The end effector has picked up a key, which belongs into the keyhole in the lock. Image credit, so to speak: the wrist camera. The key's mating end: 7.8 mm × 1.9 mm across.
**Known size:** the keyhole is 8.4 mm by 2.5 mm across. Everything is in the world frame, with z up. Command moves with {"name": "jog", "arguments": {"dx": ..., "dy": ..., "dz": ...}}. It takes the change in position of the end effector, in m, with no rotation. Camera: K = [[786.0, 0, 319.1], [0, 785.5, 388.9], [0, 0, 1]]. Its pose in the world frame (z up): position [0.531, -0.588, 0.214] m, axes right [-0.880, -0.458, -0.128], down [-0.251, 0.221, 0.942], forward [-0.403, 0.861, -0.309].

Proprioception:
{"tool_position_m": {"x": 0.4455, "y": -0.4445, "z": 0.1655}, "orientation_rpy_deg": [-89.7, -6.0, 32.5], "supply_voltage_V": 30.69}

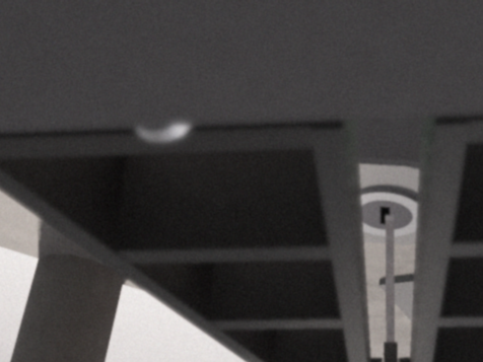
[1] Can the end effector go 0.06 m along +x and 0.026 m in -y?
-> {"name": "jog", "arguments": {"dx": 0.0600, "dy": -0.0260, "dz": 0.0000}}
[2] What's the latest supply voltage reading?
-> 30.69 V
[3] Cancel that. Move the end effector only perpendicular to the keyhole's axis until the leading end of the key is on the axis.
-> {"name": "jog", "arguments": {"dx": -0.0041, "dy": 0.0099, "dz": 0.0000}}
